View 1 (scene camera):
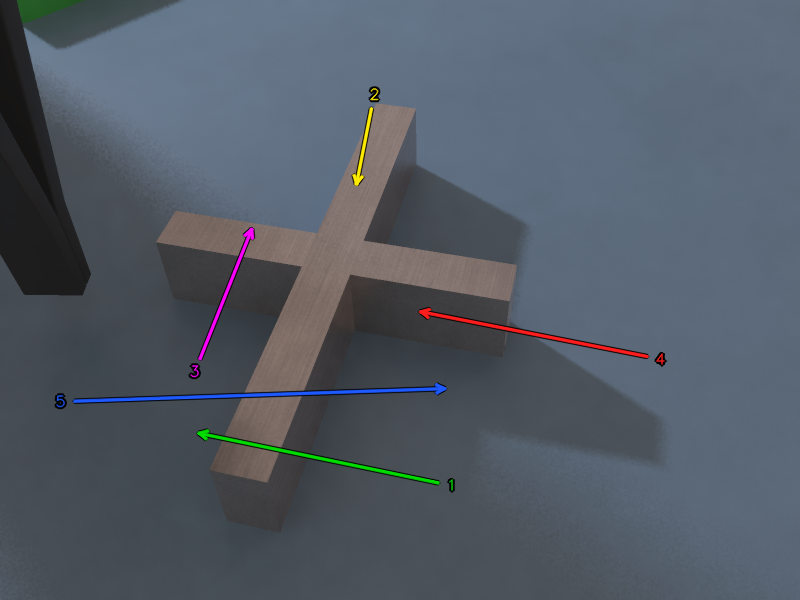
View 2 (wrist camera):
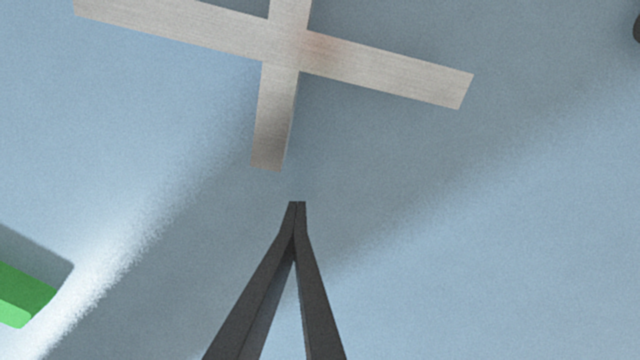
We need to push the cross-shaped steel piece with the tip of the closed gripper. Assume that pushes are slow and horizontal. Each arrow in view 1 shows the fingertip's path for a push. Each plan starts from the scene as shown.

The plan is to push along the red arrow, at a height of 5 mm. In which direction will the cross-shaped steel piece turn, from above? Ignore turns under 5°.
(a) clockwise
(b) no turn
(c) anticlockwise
b

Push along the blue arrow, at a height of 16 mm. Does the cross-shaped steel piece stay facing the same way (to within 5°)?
No.
